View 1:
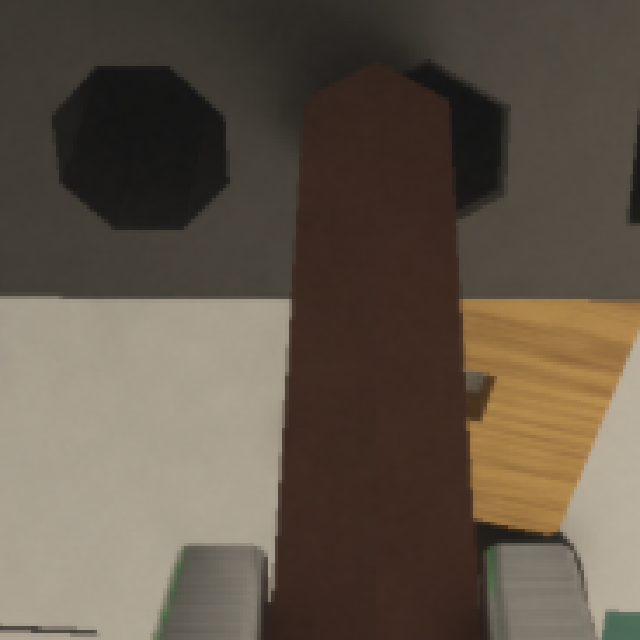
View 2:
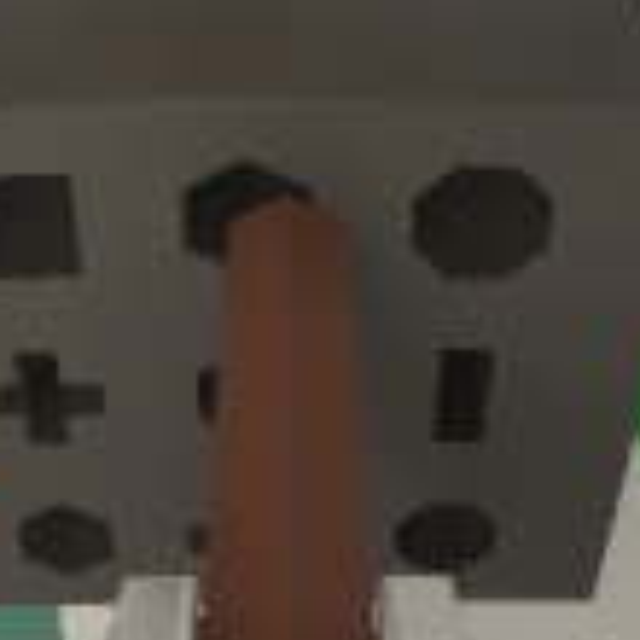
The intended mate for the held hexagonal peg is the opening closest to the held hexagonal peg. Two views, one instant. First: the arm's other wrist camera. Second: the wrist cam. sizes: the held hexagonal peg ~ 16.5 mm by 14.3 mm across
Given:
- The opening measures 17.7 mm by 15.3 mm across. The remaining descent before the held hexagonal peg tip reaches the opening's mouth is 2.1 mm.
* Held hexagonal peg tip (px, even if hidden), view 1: [376, 134]
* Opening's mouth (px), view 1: [426, 151]
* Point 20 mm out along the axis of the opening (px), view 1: [430, 242]
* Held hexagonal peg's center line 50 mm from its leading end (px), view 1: [375, 458]
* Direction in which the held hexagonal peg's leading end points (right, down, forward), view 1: [0.00, -0.72, 0.70]
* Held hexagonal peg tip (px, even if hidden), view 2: [288, 249]
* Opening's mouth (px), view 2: [247, 222]
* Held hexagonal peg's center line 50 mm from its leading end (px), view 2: [288, 509]
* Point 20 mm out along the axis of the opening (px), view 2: [244, 321]
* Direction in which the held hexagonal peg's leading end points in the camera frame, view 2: [0.00, -0.72, 0.70]
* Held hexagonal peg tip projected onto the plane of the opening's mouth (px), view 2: [288, 239]
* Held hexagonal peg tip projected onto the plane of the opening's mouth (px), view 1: [376, 126]
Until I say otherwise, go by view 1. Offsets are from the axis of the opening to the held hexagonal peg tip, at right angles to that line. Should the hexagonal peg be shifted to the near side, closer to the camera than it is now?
No
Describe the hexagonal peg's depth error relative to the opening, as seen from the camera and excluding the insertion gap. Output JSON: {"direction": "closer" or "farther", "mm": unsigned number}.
{"direction": "closer", "mm": 3}
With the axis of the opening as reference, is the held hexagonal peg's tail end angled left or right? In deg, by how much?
Right, 0.2 deg
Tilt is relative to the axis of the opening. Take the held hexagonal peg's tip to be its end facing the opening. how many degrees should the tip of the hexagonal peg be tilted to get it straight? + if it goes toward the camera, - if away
-5.9°
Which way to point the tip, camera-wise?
Away from the camera.
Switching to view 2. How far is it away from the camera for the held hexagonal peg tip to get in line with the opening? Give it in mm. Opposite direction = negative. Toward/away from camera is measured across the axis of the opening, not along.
-3
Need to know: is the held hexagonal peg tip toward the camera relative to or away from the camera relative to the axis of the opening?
Away
